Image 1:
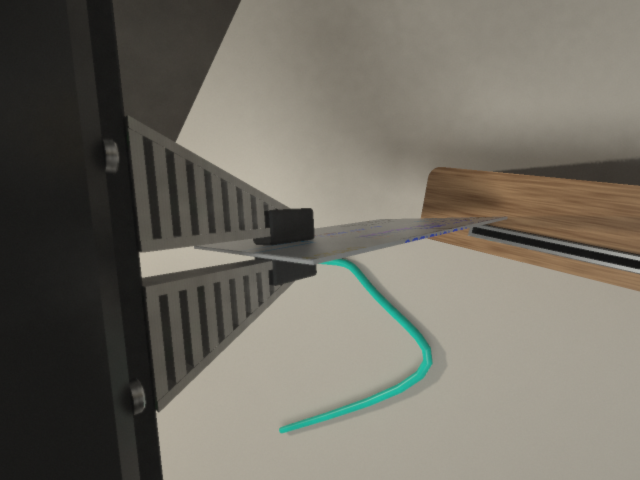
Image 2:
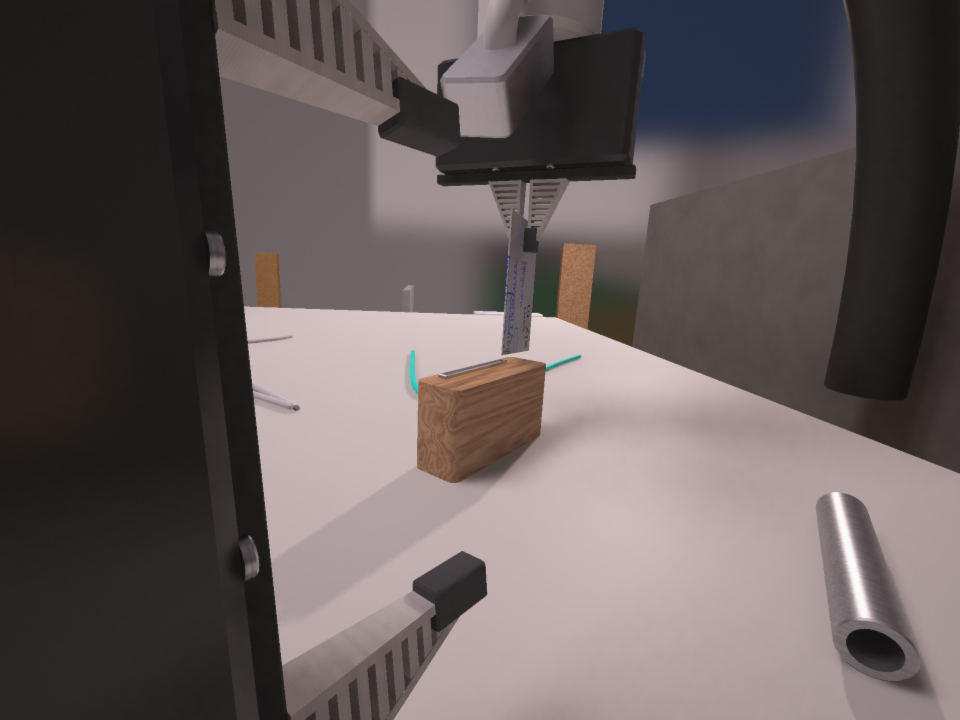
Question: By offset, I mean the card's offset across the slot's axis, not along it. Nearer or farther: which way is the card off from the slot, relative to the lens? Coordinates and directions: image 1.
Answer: Farther

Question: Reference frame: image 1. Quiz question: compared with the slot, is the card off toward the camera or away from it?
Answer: Away from it

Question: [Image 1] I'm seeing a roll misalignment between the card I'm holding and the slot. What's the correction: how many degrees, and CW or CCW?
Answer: 12.7° CW

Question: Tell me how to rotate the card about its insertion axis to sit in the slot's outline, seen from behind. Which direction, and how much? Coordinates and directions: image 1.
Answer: Clockwise, 12.7 degrees

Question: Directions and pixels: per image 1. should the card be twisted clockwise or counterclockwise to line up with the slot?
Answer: clockwise

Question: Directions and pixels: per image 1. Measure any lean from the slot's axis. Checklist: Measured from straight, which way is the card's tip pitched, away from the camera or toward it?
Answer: The tip is pitched 6.1° toward the camera.

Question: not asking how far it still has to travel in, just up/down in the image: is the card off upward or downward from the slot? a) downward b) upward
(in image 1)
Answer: b
